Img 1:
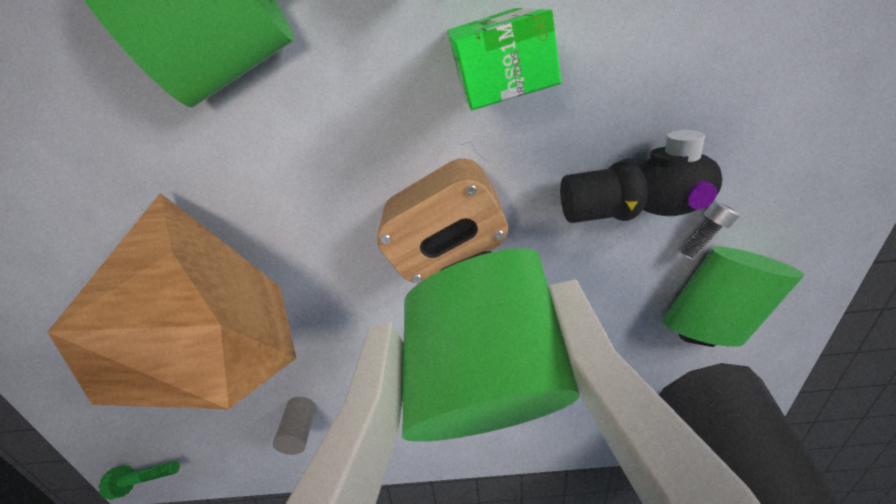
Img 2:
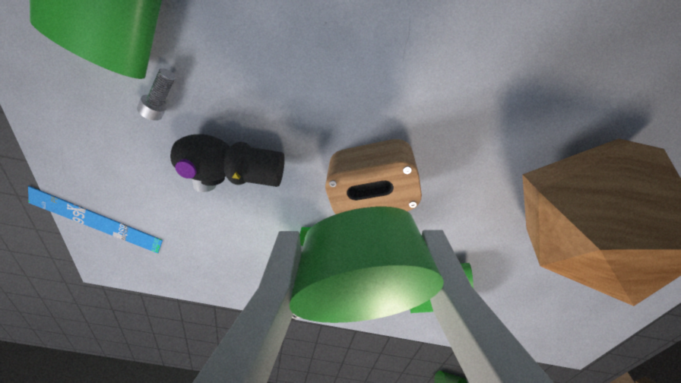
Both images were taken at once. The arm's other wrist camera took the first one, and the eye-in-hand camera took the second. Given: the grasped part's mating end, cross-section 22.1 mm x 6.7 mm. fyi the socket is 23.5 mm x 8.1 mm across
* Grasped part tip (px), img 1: (466, 264)
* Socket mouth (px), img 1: (448, 238)
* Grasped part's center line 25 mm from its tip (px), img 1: (474, 327)
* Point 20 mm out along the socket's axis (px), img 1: (450, 266)
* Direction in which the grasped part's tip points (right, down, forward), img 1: [-0.06, -0.73, 0.68]
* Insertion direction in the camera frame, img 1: [-0.04, -0.52, 0.85]
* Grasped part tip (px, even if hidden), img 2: (357, 221)
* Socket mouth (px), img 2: (369, 190)
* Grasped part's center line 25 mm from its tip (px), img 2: (360, 249)
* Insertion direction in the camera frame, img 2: [0.06, -0.58, 0.81]
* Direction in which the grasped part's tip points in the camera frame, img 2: [0.01, -0.35, 0.94]
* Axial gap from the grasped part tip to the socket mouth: 24 mm
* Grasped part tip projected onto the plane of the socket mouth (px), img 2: (358, 192)
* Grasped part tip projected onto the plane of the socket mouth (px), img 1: (461, 231)

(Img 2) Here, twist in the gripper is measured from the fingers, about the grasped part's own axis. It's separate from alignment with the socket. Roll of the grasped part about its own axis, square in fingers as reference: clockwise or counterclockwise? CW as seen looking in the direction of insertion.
Counterclockwise

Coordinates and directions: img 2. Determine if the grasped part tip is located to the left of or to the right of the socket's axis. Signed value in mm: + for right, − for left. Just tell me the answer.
-6

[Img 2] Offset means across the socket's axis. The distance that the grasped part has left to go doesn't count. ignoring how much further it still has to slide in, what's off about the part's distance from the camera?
it's too far

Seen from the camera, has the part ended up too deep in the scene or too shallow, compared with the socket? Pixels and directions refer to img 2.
Too deep

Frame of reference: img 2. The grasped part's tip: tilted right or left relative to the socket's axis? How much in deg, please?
4° left

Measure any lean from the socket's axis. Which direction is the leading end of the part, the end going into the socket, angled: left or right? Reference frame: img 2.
left

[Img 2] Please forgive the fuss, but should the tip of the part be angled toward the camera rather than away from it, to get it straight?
Yes

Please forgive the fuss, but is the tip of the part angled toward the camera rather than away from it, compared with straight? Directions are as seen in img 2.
No

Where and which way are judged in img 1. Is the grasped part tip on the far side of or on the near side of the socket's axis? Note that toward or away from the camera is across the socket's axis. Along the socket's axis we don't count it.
Near side
